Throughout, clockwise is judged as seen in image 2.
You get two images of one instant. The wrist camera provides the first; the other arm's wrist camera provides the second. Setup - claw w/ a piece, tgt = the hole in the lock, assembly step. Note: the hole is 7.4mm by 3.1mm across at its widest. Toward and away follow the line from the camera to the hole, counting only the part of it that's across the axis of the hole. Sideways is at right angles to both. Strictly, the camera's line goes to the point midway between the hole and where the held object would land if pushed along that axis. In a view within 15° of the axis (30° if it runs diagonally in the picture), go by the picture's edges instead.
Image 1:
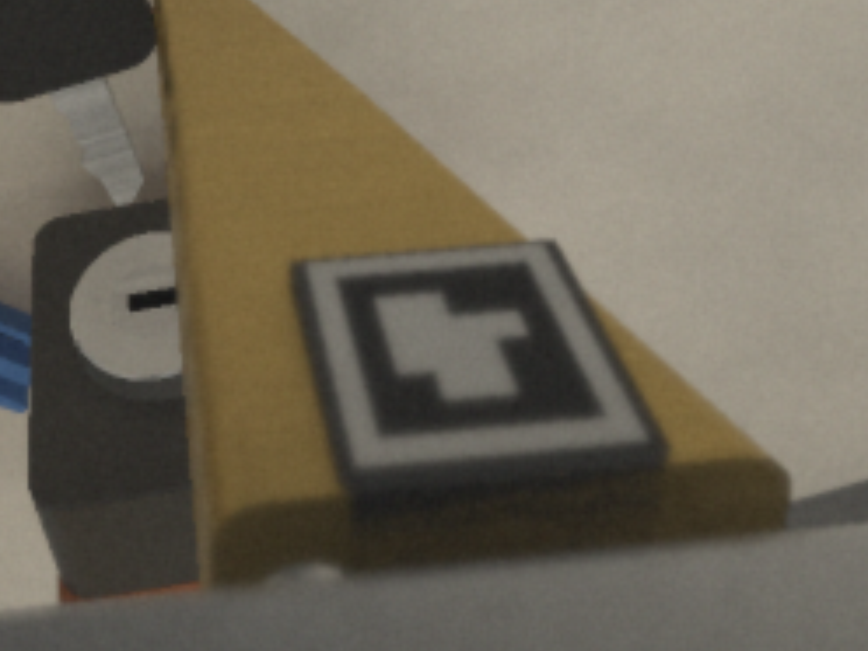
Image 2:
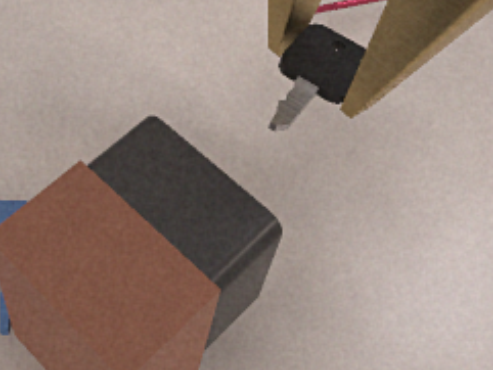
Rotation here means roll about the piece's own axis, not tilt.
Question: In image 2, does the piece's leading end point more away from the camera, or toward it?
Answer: toward
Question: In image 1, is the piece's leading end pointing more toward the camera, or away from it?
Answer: away
